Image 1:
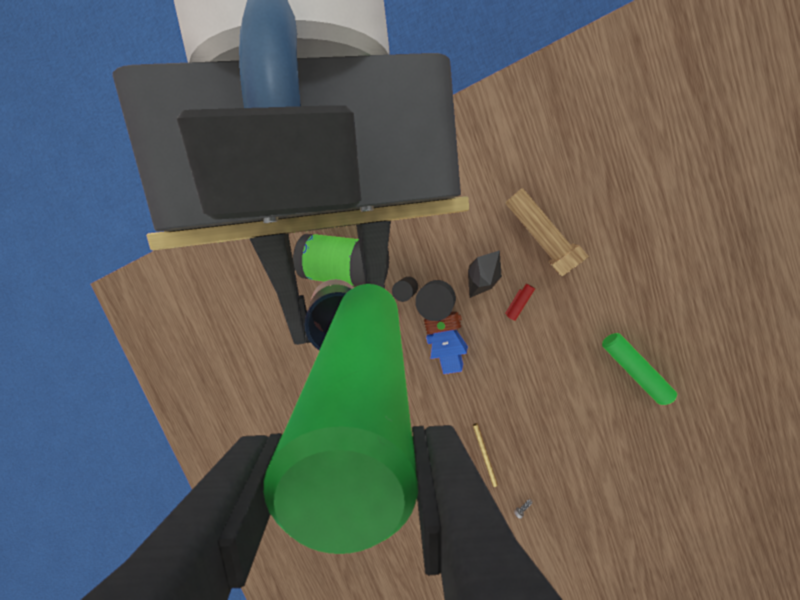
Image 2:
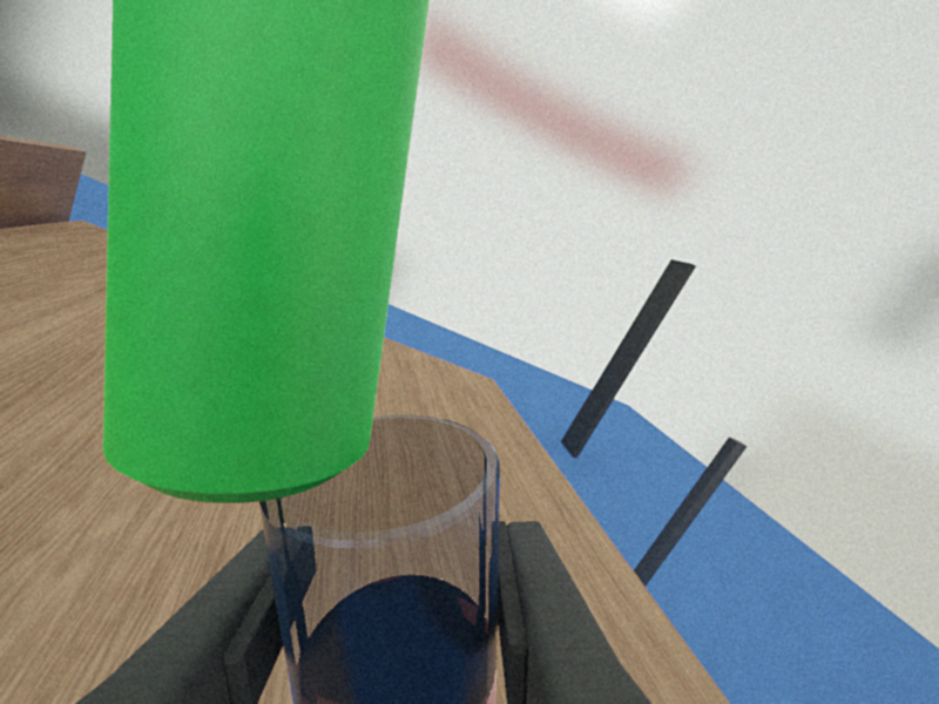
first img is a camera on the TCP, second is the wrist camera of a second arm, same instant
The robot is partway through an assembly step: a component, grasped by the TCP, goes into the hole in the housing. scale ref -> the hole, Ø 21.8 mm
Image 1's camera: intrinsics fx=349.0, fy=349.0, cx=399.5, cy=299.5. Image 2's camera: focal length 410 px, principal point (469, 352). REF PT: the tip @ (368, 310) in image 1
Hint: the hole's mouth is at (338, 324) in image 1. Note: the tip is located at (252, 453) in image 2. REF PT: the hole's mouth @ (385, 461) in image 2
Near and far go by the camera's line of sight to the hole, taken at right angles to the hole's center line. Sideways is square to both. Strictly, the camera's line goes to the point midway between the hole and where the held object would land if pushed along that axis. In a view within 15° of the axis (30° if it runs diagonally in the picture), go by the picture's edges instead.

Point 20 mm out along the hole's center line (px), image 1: (340, 338)
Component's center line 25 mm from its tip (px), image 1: (365, 336)
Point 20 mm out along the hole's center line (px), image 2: (373, 272)
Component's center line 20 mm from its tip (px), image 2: (271, 239)
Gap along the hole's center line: 3.5 mm
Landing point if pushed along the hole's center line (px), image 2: (258, 485)
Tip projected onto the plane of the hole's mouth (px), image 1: (367, 309)

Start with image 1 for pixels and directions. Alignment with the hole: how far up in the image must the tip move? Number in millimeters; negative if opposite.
-5.5

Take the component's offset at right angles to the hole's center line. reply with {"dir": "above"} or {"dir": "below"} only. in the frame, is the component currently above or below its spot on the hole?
{"dir": "above"}

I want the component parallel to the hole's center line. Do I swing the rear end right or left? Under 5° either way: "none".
Right

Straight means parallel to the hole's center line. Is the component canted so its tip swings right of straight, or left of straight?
Right

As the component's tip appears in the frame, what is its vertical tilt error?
Tip tilted up

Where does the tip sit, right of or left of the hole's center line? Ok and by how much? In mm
11.1 mm right

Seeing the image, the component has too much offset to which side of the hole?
The right
